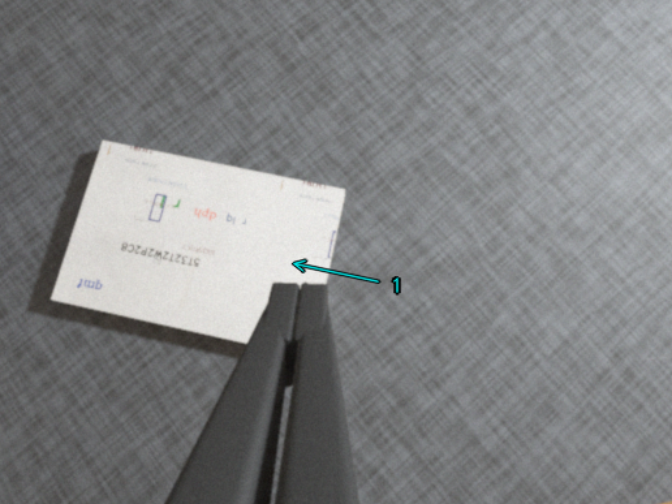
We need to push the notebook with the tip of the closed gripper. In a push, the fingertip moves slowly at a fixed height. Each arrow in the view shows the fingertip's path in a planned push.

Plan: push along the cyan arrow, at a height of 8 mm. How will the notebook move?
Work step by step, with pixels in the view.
The push goes from (378, 281) to (294, 263).
In the view, it goes mostly left.
The center of mass is at (204, 244).
The push's line passes through the center of mass.
Pushing left, through the center of mass, slides it with almost no turn.
Answer: It slides along with almost no turn.
